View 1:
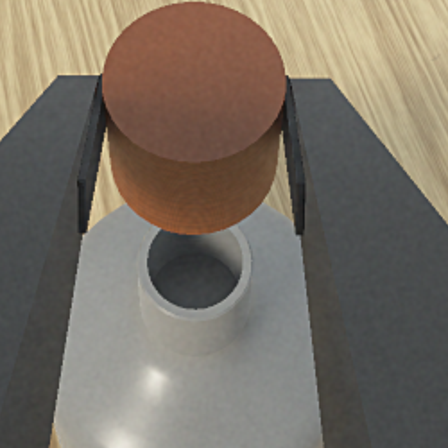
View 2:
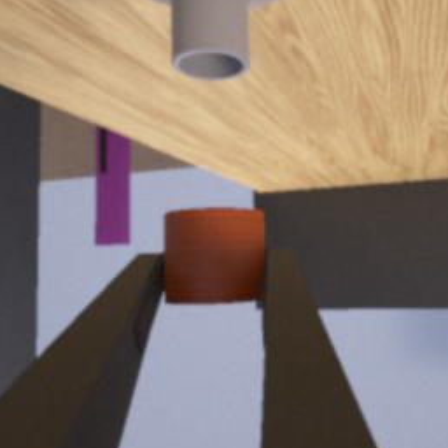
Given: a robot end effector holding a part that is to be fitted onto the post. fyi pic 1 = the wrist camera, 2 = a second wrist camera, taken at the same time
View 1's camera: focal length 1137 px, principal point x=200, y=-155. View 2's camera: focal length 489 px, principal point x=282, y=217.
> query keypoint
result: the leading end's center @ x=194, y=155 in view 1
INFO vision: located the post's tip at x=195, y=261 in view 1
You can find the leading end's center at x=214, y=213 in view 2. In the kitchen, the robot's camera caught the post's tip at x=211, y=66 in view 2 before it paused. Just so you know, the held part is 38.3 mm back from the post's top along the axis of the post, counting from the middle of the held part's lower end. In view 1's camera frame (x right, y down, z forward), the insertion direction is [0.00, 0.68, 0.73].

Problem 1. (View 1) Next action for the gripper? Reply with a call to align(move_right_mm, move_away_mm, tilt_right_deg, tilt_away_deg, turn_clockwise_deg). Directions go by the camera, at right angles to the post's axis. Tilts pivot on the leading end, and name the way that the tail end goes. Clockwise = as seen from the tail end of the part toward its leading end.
align(0.2, 0.2, 0, 0, 0)
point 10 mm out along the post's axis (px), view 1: x=195, y=236
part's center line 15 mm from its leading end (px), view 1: x=194, y=102
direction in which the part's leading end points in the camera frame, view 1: [0.00, 0.68, 0.73]
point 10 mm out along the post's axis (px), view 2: x=211, y=103
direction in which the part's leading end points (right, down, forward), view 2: [-0.03, -0.99, 0.10]
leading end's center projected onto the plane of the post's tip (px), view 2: x=211, y=66
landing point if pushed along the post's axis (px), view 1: x=194, y=262
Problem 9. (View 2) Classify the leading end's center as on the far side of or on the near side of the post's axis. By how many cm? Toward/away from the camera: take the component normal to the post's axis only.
0.03 cm to the near side
